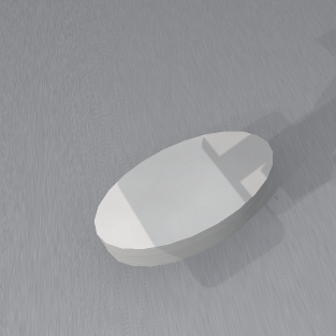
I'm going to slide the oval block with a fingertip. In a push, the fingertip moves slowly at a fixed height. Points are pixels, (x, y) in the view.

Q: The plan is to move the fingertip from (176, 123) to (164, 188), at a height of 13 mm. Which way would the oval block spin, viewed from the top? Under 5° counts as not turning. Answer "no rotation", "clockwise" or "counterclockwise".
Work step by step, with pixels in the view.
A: In the view, it goes mostly down.
The center of mass is at (190, 195).
The push's line passes left of the center of mass.
Pushing down, left of the center of mass, turns it counterclockwise.
Answer: counterclockwise
